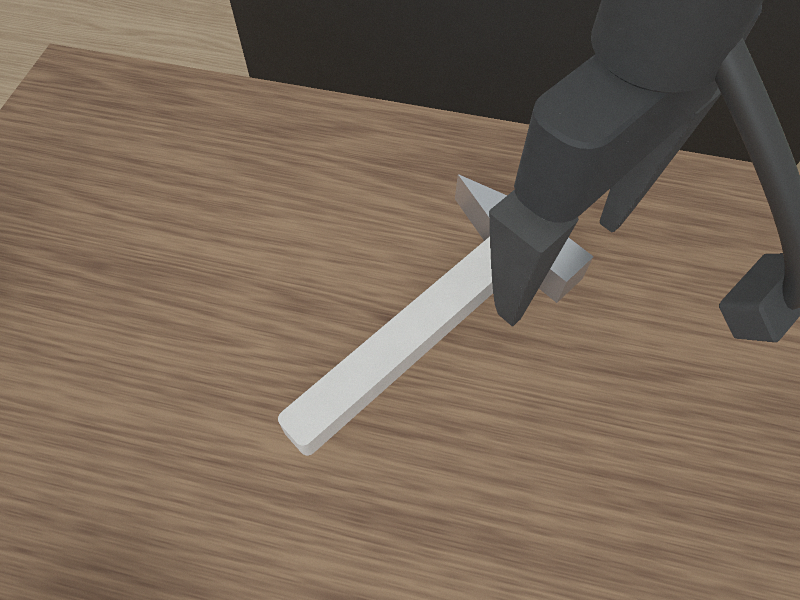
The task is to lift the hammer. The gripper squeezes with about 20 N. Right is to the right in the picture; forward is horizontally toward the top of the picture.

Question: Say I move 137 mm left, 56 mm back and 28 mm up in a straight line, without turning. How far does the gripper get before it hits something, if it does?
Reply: About 40 mm
